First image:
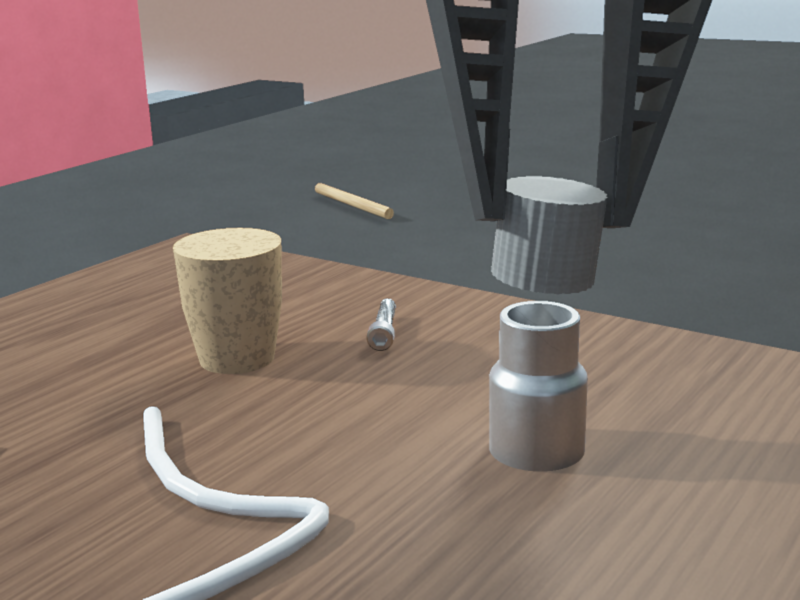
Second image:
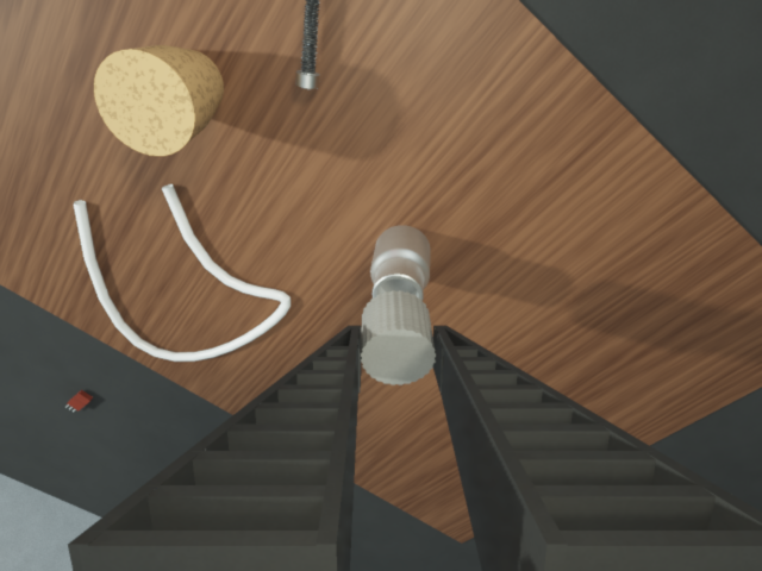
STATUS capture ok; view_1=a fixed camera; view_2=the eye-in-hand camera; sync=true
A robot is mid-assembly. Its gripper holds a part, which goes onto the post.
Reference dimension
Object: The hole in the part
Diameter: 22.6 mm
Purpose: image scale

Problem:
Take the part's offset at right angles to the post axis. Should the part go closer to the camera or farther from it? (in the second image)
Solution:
Closer
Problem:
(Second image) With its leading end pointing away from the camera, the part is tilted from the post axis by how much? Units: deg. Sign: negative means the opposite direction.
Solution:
0
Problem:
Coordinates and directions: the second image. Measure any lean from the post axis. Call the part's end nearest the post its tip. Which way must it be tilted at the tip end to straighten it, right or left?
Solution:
right
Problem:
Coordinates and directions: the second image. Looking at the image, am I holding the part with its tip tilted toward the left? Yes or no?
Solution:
Yes
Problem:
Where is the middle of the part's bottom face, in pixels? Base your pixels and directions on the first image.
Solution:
(542, 276)
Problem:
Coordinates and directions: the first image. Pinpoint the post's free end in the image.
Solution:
(539, 314)
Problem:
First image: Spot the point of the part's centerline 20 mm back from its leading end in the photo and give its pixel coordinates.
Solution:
(552, 201)
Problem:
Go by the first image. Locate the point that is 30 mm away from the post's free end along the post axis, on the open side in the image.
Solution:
(542, 204)
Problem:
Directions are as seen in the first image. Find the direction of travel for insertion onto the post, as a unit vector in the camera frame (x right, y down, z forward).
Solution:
[0.02, 0.94, 0.35]
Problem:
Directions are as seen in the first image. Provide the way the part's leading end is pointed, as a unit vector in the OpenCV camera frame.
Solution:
[-0.08, 0.93, 0.35]
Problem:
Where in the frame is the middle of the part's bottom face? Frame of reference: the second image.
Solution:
(395, 318)
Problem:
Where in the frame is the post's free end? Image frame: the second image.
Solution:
(397, 296)
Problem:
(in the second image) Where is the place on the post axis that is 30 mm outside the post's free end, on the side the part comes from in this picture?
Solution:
(392, 343)
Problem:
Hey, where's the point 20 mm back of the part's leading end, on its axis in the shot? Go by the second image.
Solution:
(397, 352)
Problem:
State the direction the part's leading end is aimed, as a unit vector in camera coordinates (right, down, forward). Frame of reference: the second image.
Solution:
[0.00, -0.56, 0.83]
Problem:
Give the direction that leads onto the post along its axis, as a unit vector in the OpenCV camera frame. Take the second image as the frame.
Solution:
[0.10, -0.55, 0.83]
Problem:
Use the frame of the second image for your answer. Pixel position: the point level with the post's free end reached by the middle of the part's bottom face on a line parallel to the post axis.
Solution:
(397, 301)
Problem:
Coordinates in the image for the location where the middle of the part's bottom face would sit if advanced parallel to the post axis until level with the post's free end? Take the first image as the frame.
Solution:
(541, 317)
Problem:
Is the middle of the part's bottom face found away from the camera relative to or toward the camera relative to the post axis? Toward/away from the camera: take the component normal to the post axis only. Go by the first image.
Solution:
Toward
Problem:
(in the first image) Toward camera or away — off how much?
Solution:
2.5 mm toward the camera.
